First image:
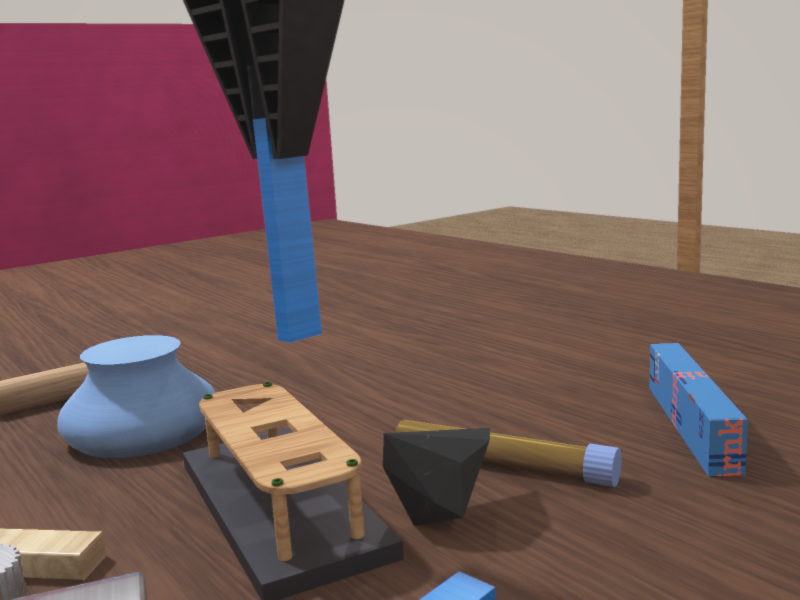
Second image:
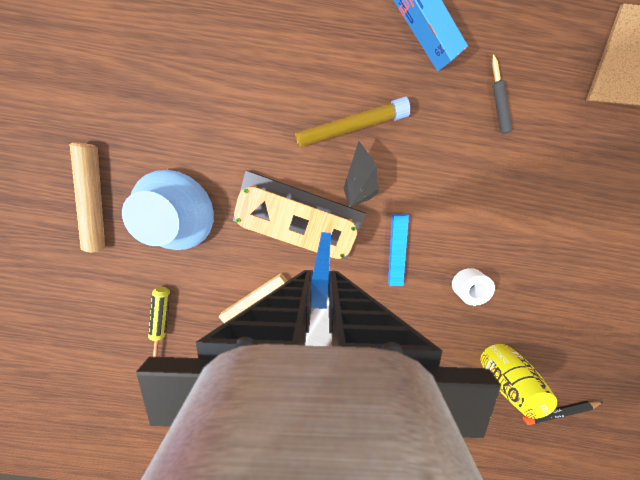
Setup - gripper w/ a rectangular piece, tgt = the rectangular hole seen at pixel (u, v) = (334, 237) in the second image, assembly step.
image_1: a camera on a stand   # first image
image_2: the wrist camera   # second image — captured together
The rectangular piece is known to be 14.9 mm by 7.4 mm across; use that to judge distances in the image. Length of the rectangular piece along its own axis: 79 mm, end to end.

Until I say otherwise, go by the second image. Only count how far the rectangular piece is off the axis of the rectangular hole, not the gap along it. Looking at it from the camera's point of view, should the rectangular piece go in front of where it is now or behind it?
behind

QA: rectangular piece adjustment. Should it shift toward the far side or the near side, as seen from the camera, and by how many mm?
Far side, 11 mm

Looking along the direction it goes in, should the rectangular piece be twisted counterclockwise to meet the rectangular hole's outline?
No.

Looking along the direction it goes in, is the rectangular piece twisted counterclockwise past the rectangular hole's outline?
Yes.

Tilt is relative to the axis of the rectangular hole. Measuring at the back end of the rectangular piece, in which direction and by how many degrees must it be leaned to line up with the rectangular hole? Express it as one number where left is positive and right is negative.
-2°

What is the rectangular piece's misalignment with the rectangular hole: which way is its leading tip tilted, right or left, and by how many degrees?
Right, 2 degrees

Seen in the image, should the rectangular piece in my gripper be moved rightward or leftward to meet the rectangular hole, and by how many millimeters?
Rightward, 8 mm

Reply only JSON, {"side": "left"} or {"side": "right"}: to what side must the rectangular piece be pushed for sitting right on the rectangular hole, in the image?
{"side": "right"}

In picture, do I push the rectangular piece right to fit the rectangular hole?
Yes
